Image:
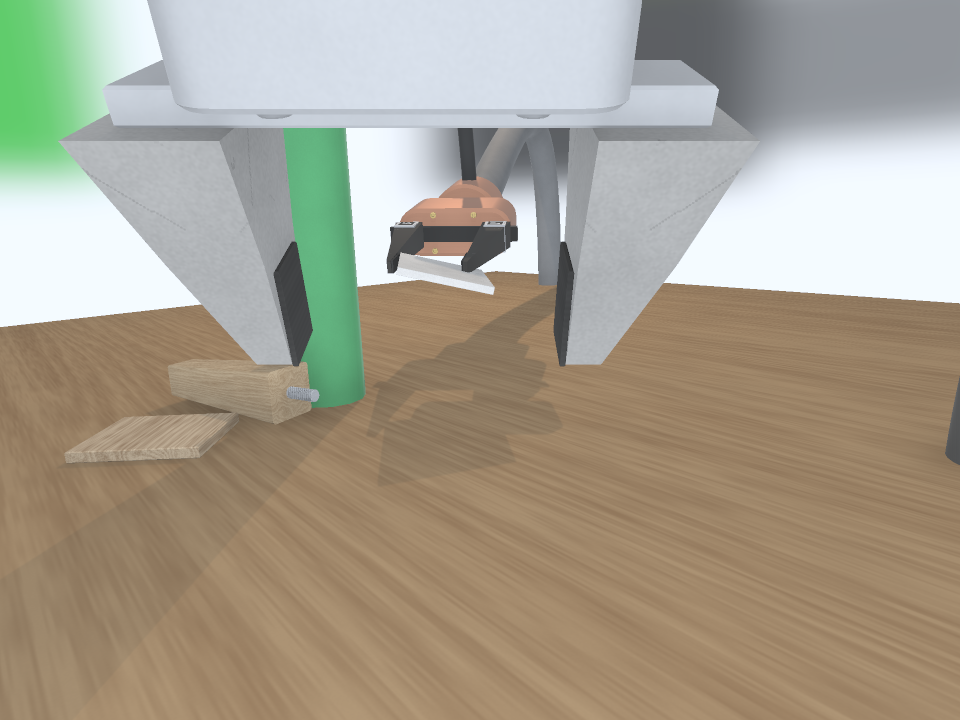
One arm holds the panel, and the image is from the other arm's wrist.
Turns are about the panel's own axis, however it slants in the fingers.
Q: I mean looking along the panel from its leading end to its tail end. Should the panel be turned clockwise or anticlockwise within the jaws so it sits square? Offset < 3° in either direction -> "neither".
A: Anticlockwise
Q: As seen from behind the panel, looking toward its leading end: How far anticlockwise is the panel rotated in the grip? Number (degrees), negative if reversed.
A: +14
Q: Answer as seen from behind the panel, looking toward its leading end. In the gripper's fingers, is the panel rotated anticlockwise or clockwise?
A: Anticlockwise
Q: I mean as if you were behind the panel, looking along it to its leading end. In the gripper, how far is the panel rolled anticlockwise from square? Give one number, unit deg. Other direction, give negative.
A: +14
